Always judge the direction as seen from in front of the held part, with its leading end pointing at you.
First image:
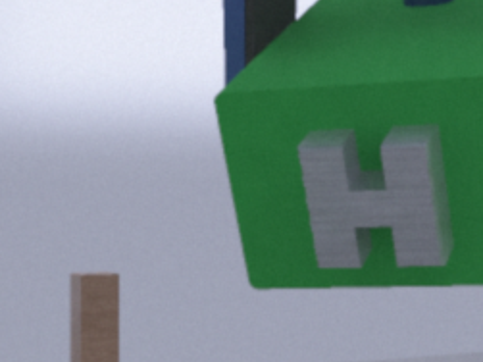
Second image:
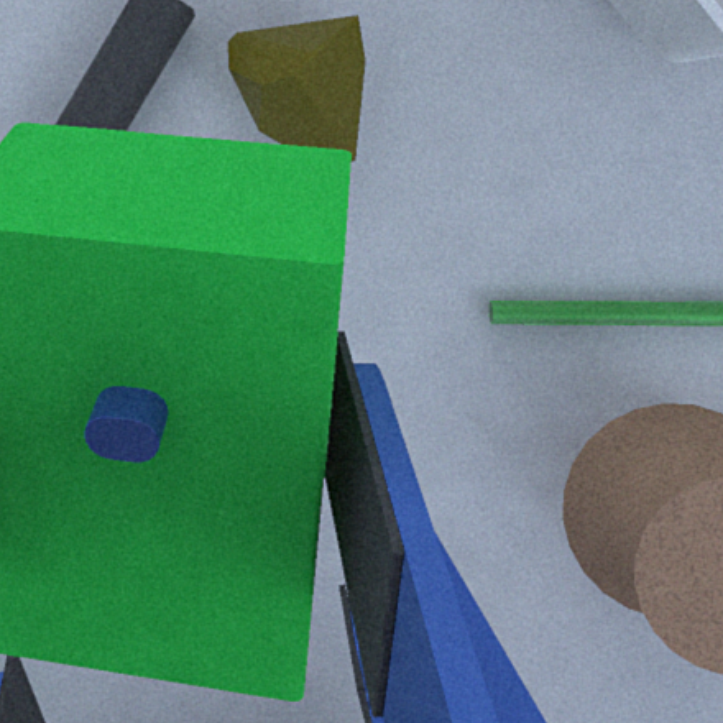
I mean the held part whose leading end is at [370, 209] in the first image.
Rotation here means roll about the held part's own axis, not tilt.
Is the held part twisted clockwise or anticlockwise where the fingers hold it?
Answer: anticlockwise
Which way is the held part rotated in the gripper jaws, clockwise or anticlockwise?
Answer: anticlockwise
